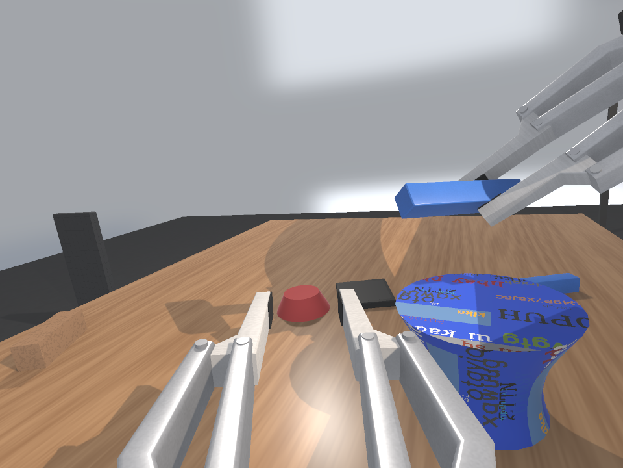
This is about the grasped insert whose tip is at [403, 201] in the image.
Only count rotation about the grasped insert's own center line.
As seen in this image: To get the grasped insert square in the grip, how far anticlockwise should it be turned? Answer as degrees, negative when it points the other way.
16

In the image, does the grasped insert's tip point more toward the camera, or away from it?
toward

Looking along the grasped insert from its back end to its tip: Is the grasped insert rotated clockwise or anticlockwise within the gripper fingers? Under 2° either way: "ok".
anticlockwise

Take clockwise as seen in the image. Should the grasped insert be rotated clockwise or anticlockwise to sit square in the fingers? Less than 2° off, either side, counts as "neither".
anticlockwise

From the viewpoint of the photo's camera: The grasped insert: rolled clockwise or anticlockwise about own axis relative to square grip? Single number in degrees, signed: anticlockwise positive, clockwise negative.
-16
